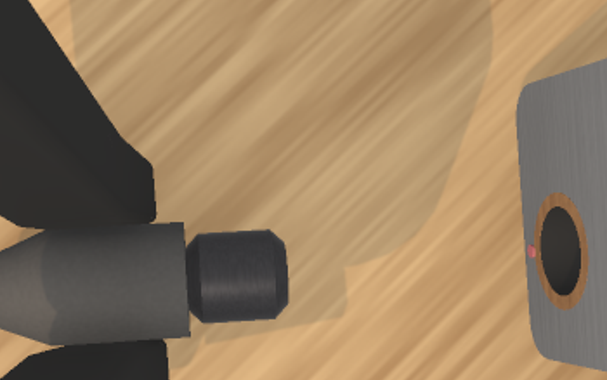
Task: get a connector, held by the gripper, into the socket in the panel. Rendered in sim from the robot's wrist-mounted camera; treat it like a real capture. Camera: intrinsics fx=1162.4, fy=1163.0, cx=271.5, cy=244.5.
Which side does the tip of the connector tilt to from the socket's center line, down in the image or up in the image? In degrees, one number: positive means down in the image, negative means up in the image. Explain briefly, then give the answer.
Tip at [285, 273]
30 mm back along its center line: [72, 286]
If it were straight, that would be at [71, 290]
The difference has a component of 4.2 px up in the image
At about 7.23 px/mm, that's 4.2 / 7.23 = 0.6 mm
Its tail end leans asin(0.6 / 30) = 1° that way, so its tip points down in the image
Final answer: 1
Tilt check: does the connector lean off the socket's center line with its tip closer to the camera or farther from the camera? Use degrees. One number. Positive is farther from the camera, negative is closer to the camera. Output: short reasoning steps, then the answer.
If it were straight, the connector would be seen about 77° from end-on
It's seen about 86° from end-on
Its tail end leans 86 - 77 = 9° farther from the camera, so its tip points closer to the camera
Final answer: -9
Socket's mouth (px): [560, 251]
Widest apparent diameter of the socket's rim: 90 px
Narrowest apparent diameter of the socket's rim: 40 px
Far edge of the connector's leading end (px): [283, 273]
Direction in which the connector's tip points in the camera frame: [1.00, -0.06, 0.06]
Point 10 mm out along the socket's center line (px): [497, 256]
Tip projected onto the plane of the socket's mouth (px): [558, 251]
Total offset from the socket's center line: 0.7 mm
